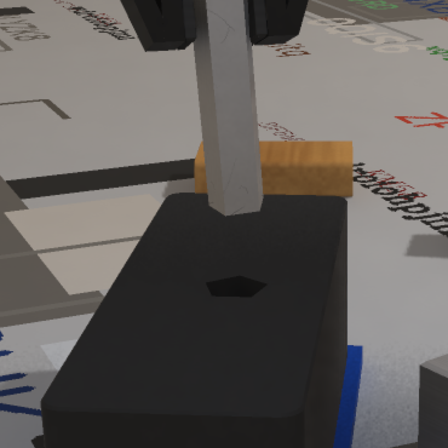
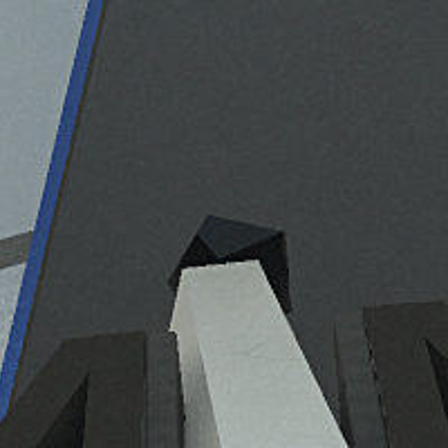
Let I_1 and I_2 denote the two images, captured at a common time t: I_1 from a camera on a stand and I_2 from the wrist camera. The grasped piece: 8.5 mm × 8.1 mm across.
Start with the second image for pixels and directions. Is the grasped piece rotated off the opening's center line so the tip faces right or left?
Left

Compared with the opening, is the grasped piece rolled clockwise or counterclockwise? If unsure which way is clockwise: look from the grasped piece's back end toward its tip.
Counterclockwise

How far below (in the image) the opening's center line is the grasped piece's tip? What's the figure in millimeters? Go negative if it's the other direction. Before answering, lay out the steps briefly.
Tip at (225, 317), opening at (234, 277)
Gap along the axis ≈ 13.6 mm
Pushed straight in, it lands at (224, 266)
Its miss has a component of 10.6 px up in the image
Scale that way ≈ 13.07 px/mm
Offset = 10.6 / 13.07 = 0.8 mm
=> -0.8

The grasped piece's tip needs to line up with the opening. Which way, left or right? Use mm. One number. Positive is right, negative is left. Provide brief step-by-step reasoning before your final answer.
Tip at (225, 317), opening at (234, 277)
Gap along the axis ≈ 13.6 mm
Pushed straight in, it lands at (224, 266)
Its miss has a component of 9.4 px left
Scale that way ≈ 12.99 px/mm
Offset = 9.4 / 12.99 = 0.7 mm
=> 0.7

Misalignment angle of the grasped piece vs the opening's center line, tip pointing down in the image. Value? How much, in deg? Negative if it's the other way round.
5

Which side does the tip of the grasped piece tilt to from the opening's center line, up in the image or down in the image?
Down
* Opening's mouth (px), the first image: (235, 287)
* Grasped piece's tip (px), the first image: (237, 204)
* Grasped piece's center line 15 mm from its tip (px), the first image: (229, 109)
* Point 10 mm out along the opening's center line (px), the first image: (233, 225)
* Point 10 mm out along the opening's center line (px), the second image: (235, 314)
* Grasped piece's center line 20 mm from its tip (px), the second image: (246, 386)
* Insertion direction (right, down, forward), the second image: [-0.03, 0.03, 1.00]
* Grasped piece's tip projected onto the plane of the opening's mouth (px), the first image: (240, 288)

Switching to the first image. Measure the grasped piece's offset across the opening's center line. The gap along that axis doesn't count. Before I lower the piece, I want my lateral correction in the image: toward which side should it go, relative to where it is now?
The left.
